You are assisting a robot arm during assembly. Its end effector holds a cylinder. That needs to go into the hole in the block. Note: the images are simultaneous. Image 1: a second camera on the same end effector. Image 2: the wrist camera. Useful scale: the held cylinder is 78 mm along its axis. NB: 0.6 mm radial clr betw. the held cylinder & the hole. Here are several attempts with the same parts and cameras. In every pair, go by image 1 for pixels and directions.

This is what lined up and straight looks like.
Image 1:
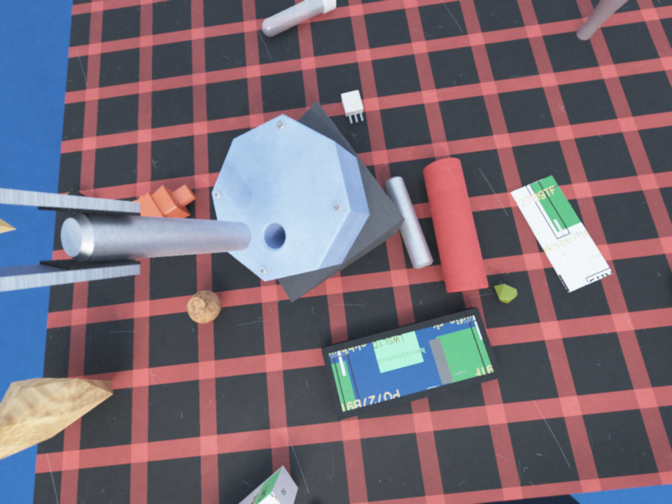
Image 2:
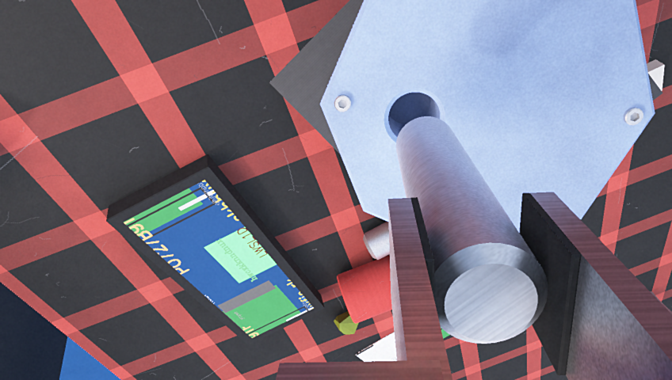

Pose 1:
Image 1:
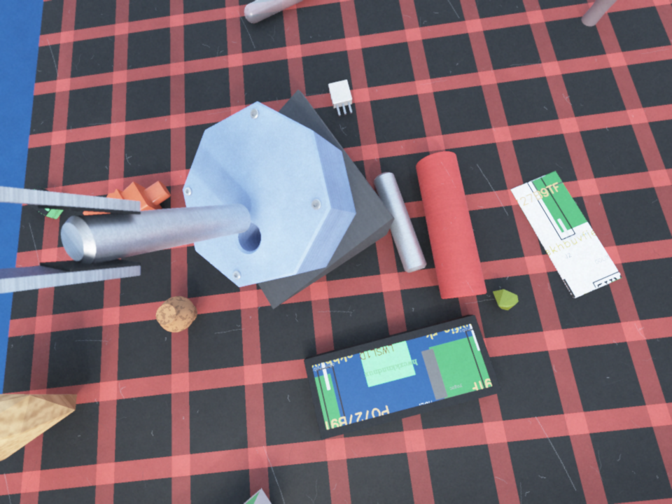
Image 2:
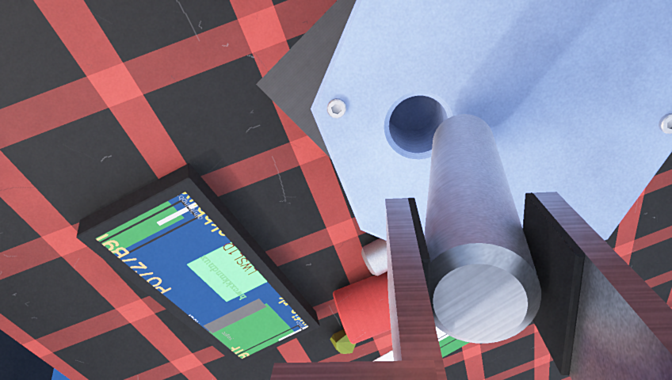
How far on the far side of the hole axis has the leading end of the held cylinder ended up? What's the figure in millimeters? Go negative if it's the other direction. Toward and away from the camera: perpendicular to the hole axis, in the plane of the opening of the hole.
-3.0
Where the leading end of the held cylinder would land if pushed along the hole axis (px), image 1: (251, 218)

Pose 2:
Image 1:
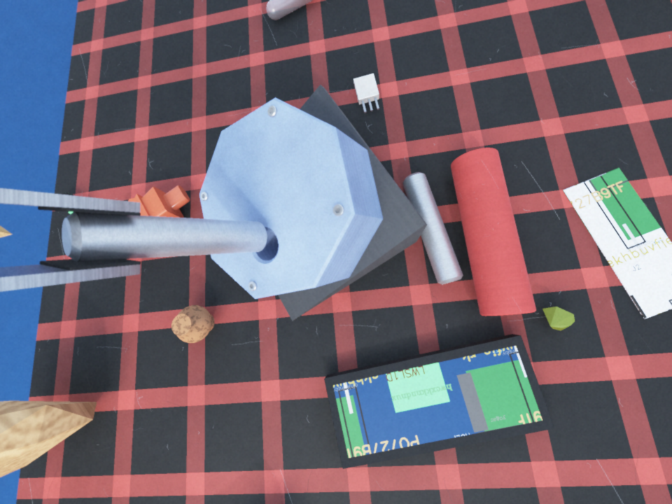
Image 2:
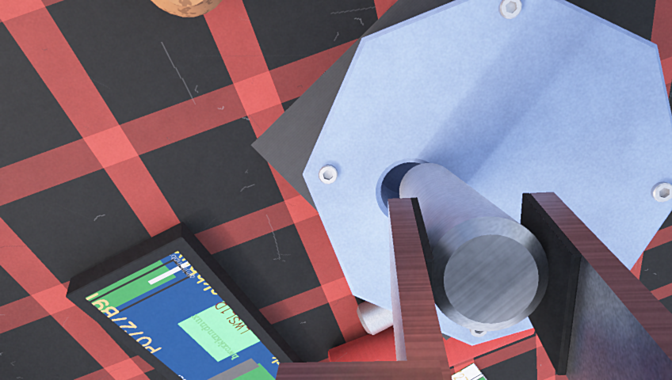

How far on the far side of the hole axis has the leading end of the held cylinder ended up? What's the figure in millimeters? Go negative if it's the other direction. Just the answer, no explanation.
0.7
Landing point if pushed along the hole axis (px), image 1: (263, 236)

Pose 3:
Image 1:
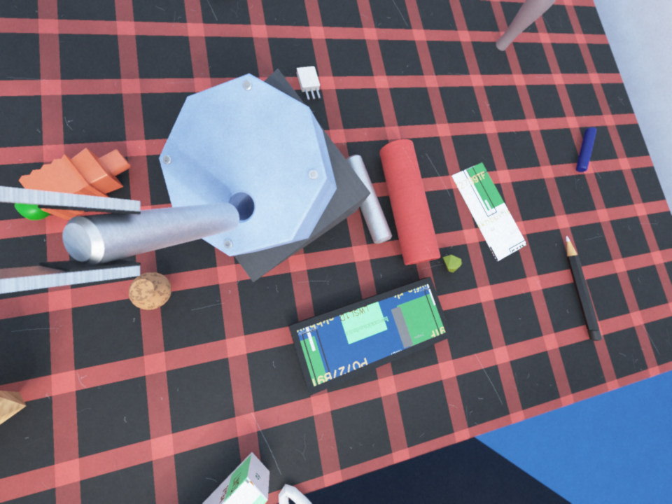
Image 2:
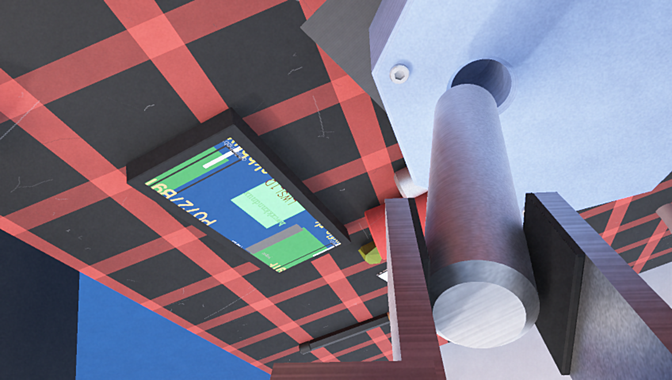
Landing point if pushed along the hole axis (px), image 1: (239, 217)

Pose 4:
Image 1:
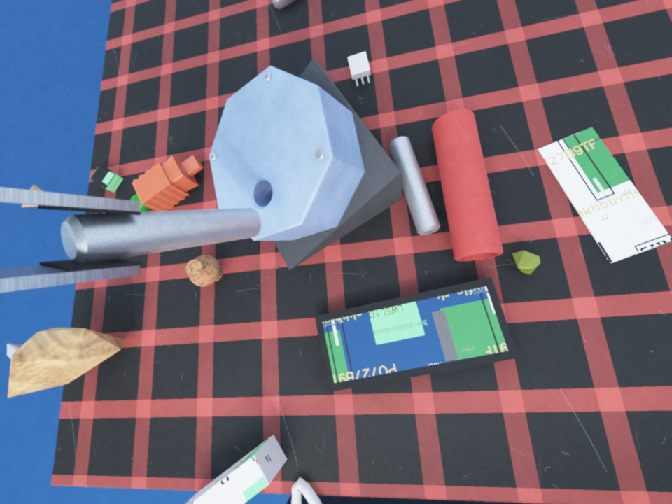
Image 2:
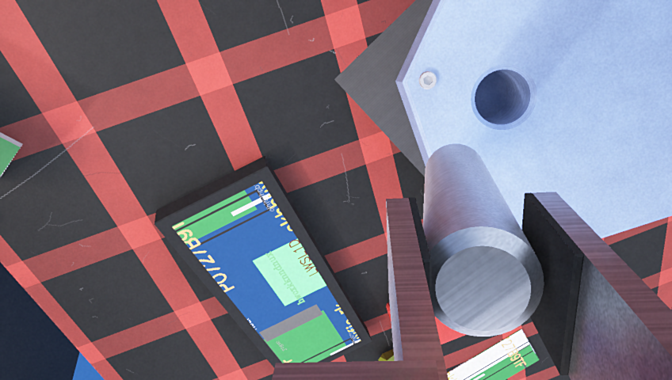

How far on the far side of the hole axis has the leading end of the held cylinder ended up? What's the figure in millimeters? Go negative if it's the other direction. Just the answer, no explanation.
-20.0
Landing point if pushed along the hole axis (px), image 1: (281, 224)
